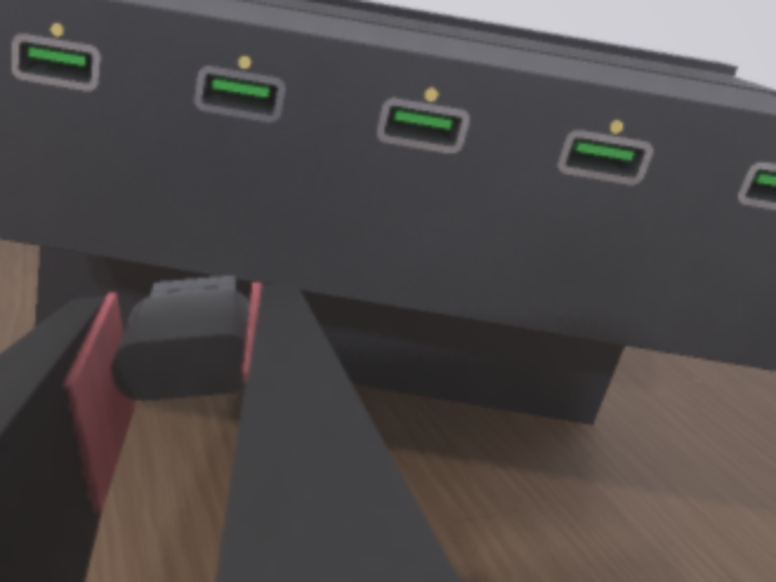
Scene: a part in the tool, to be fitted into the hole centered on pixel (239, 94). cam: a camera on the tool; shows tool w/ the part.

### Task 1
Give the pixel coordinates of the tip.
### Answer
(196, 293)
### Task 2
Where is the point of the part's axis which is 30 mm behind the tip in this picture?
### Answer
(183, 366)
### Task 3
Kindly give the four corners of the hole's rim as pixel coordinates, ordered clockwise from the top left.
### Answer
(205, 72), (279, 85), (273, 116), (200, 103)
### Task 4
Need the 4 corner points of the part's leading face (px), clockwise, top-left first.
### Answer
(154, 282), (234, 274), (237, 303), (158, 311)
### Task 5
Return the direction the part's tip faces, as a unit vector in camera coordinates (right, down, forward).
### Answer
[0.01, -0.32, 0.95]
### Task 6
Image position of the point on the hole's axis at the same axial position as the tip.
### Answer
(226, 137)
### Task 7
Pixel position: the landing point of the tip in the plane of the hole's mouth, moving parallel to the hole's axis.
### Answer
(214, 222)
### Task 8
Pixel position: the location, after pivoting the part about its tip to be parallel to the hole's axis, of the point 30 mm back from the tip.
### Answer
(170, 393)
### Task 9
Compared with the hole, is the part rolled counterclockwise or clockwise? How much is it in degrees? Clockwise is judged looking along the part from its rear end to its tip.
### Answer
Counterclockwise, 15°
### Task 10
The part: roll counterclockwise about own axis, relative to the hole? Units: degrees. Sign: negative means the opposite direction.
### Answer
+15
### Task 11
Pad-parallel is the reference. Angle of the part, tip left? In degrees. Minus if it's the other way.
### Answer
+4
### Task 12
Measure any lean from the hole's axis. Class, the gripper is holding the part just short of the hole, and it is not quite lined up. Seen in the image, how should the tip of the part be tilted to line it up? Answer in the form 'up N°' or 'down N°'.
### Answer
up 7°
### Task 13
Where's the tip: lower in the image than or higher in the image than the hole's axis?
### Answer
Lower
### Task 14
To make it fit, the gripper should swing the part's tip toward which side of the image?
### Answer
Right
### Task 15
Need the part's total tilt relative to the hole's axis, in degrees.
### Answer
7°
